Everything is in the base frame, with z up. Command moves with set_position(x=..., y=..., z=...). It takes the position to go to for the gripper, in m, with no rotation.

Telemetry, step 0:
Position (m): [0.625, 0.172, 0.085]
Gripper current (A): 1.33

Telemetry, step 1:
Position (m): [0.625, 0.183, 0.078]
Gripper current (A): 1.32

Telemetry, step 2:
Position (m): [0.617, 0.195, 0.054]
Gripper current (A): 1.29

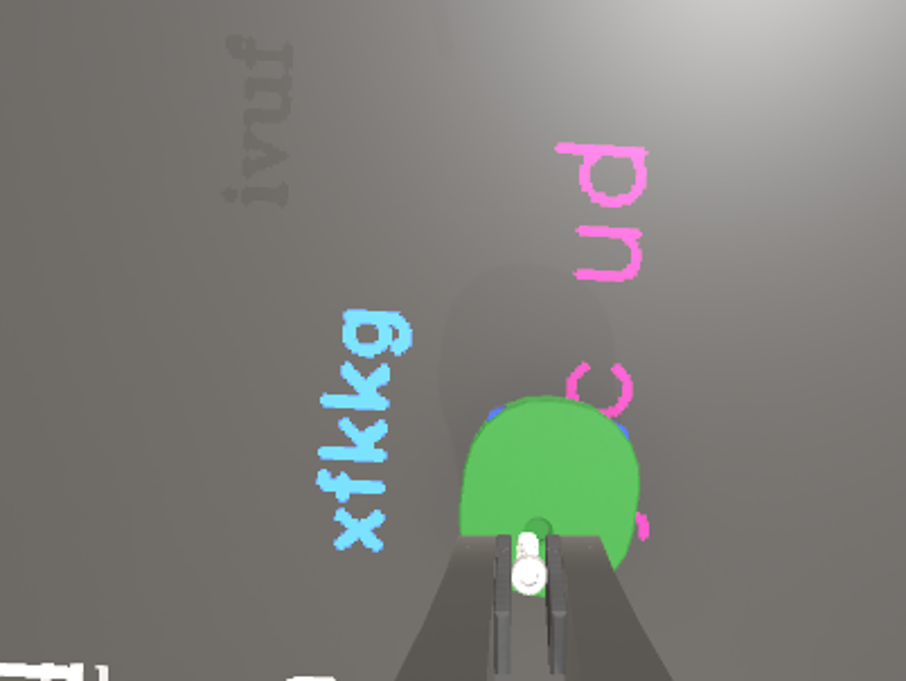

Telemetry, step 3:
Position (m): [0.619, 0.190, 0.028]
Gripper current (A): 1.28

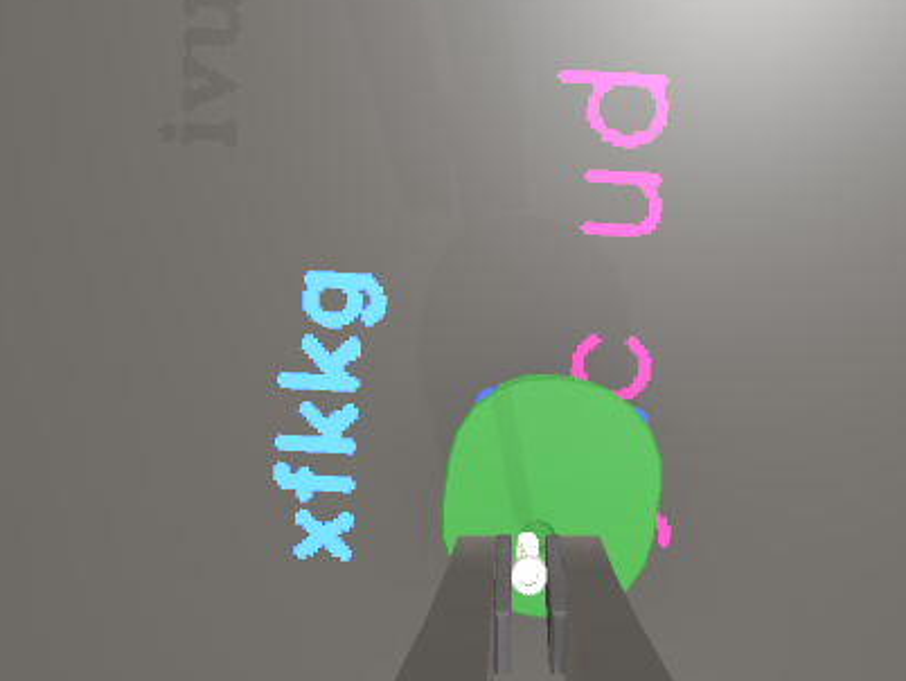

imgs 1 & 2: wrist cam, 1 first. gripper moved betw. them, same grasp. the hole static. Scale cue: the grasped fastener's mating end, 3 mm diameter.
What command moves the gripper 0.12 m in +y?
set_position(x=0.619, y=0.310, z=0.028)
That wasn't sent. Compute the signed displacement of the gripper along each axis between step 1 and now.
[-0.006, 0.007, -0.050]
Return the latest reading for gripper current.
1.28 A
